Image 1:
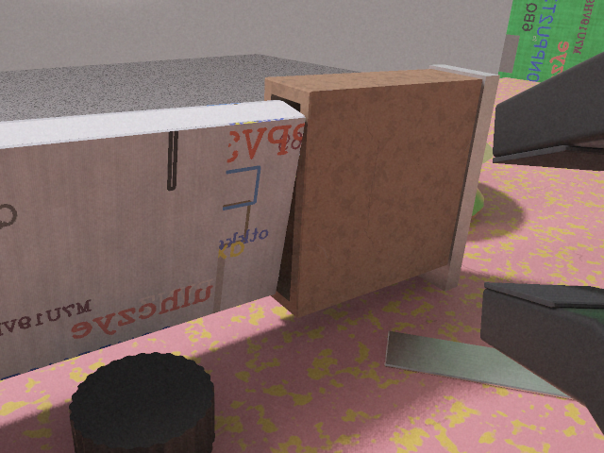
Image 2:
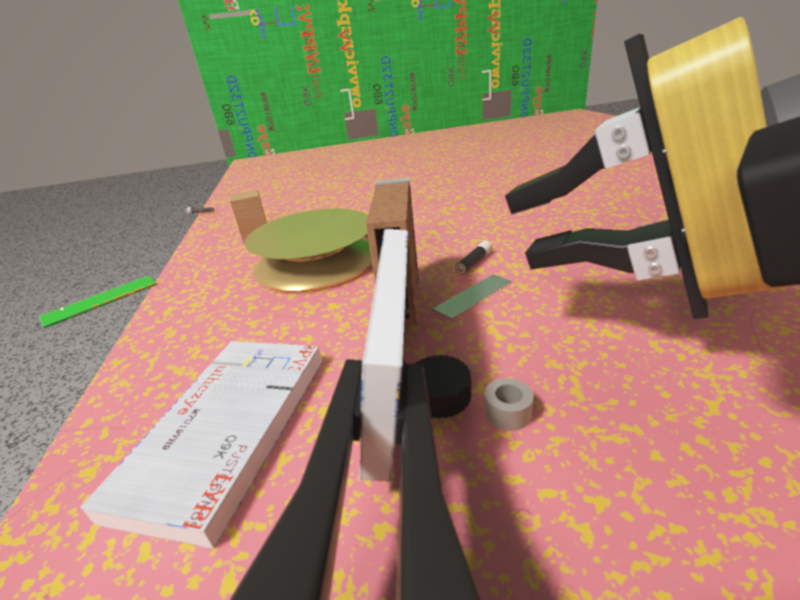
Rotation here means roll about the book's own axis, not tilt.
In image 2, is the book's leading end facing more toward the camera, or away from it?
away
